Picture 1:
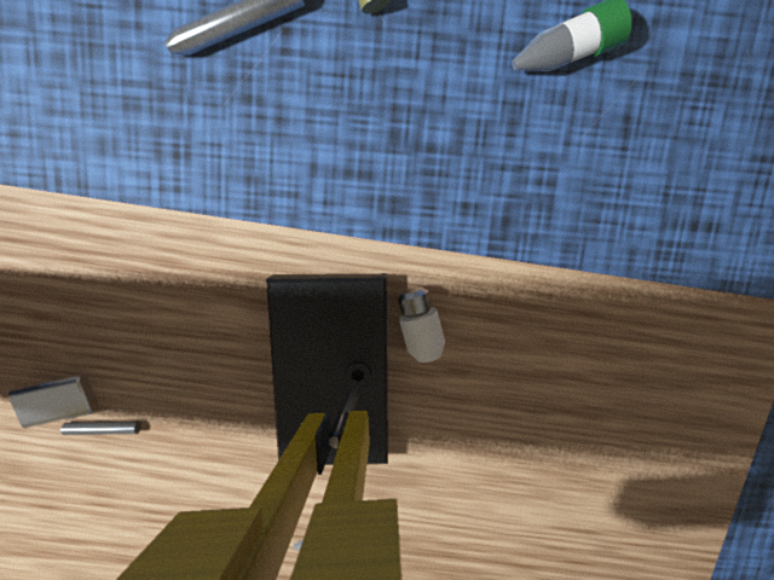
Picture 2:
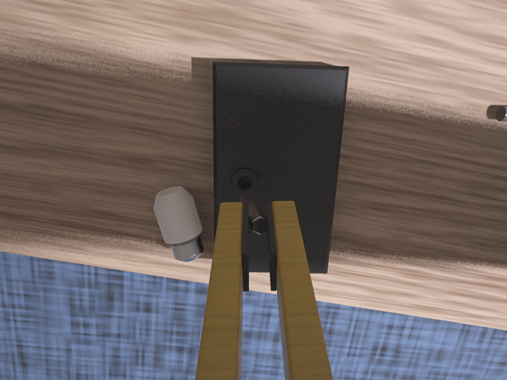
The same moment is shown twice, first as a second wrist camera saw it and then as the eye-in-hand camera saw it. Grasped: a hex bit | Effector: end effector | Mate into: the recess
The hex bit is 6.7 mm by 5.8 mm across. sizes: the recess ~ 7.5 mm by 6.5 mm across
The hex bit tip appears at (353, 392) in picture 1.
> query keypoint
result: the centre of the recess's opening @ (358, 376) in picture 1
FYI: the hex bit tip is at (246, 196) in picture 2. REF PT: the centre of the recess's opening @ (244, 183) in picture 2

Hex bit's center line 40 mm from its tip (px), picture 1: (335, 440)
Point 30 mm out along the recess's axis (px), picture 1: (354, 400)
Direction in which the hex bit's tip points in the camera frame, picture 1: [0.12, -0.27, 0.95]
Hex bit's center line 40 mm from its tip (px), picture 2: (259, 224)
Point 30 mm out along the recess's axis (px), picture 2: (243, 203)
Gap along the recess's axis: 20.5 mm
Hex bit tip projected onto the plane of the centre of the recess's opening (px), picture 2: (246, 183)
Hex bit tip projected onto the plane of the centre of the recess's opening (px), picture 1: (356, 376)
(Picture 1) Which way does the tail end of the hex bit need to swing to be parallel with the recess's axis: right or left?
Right
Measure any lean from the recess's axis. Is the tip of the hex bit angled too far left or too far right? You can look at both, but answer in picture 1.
Too far right
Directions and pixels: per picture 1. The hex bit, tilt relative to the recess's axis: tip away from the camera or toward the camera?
Toward
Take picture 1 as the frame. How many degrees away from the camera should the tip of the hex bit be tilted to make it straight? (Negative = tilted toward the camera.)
6°
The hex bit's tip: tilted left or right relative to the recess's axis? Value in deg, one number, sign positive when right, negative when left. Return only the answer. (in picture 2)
-7
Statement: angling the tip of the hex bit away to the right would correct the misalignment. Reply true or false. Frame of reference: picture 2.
true
